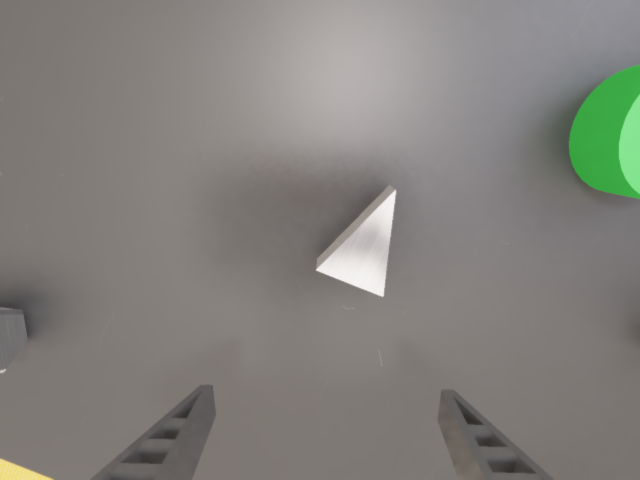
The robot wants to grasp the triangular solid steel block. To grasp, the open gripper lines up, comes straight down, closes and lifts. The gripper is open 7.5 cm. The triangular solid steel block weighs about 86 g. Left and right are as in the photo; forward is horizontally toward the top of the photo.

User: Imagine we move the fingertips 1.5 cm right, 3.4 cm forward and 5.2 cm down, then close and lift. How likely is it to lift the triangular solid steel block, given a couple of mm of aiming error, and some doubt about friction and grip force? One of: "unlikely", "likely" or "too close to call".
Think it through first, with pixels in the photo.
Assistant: Open fingertips: (277, 253) and (444, 254)
Their height above the table: 1.0 cm
Way in: clear.
The fingers overlap it by 0.5 cm from their tips.
Width at the pads: 3.1 cm
Once gripped, the pads press on it head-on.
Weight: about 86 g
Center of mass: (362, 248), 0.4 cm horizontally from the middle of where it's gripped
The pads can hold that.
Answer: likely

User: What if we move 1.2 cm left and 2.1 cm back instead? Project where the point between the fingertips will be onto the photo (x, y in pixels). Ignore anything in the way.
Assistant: (292, 450)
